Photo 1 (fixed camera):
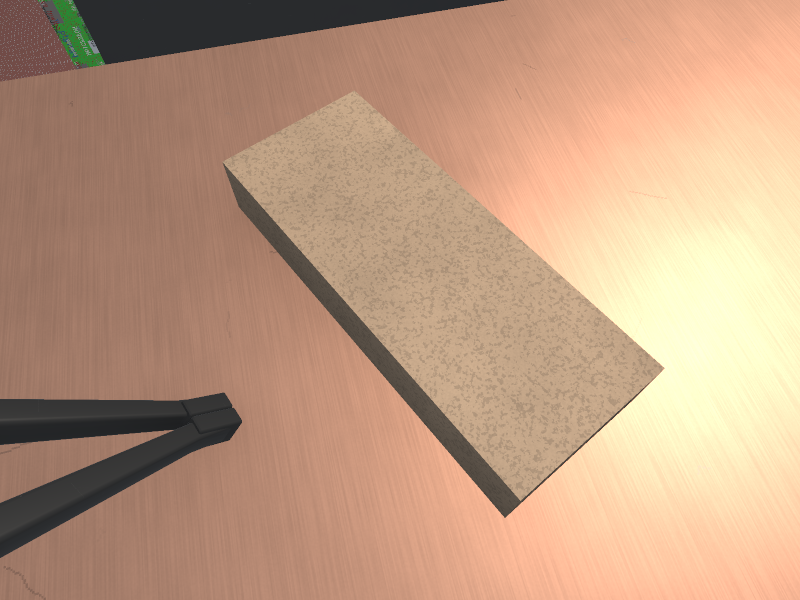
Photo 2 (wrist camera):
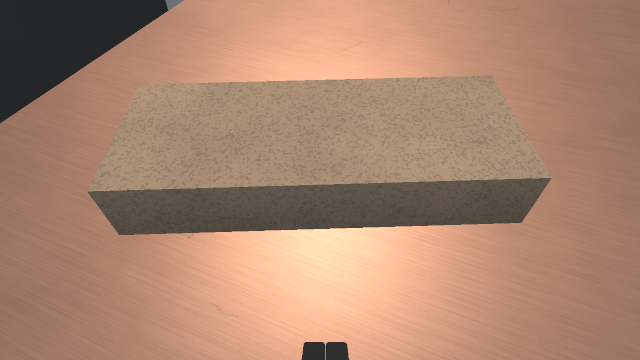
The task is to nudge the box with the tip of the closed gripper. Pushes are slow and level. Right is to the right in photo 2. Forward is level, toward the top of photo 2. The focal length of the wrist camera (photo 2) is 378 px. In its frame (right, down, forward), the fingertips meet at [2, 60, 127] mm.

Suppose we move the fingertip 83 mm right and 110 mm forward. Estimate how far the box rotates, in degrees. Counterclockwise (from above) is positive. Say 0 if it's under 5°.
24

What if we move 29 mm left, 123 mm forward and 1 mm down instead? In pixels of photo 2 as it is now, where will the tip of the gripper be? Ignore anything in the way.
[270, 123]

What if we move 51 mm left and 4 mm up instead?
[169, 355]

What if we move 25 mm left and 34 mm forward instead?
[261, 267]

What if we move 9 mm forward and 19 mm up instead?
[325, 309]

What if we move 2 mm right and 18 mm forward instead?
[329, 306]
